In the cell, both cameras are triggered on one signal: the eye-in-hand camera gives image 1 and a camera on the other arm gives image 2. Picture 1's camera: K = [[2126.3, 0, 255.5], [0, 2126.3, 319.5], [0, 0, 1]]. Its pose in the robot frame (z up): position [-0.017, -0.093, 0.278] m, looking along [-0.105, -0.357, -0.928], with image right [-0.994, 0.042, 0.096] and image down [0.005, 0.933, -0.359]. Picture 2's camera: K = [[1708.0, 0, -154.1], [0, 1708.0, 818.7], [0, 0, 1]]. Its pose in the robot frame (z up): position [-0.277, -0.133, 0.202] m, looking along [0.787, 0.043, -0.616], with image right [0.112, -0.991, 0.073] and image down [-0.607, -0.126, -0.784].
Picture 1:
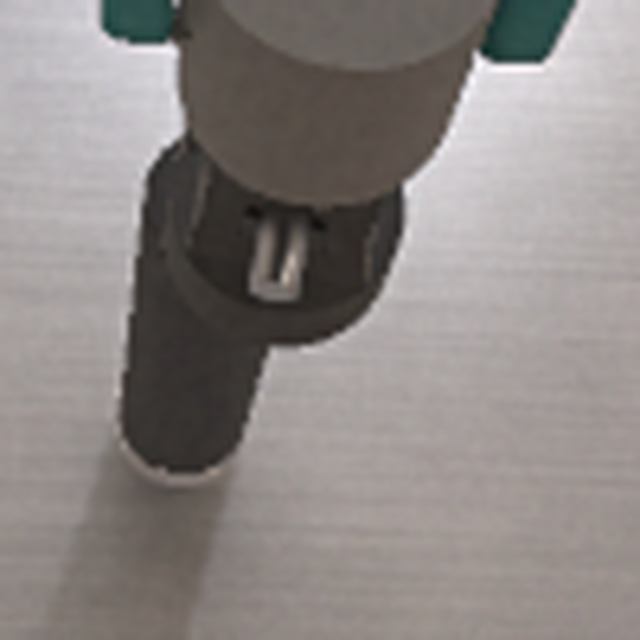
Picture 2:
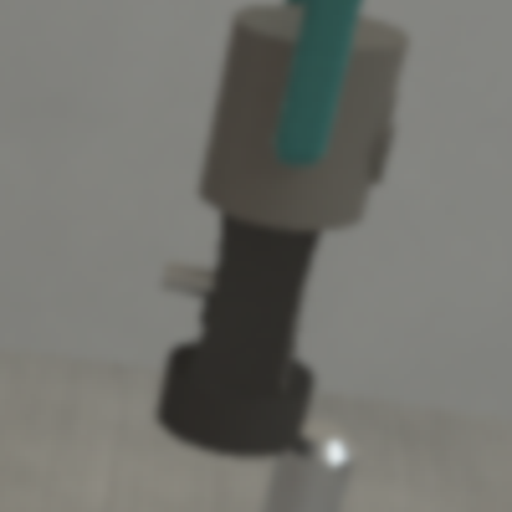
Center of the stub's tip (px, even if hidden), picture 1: [245, 108]
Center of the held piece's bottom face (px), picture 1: [278, 242]
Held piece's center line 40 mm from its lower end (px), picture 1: [328, 31]
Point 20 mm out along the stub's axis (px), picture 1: [266, 4]
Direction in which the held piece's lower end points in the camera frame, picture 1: [-0.08, 0.37, 0.93]
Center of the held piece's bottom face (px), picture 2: [227, 426]
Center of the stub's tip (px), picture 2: [321, 432]
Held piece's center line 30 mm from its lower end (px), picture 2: [275, 220]
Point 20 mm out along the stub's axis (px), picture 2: [356, 300]
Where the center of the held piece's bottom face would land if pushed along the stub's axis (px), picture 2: [227, 428]
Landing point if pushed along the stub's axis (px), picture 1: [277, 244]
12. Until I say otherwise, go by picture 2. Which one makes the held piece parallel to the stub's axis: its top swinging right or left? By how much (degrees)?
0°
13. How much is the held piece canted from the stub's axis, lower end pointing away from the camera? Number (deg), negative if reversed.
-1
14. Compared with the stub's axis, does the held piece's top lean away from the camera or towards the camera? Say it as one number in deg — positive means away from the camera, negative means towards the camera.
1
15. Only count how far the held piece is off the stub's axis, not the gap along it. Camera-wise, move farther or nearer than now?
Farther
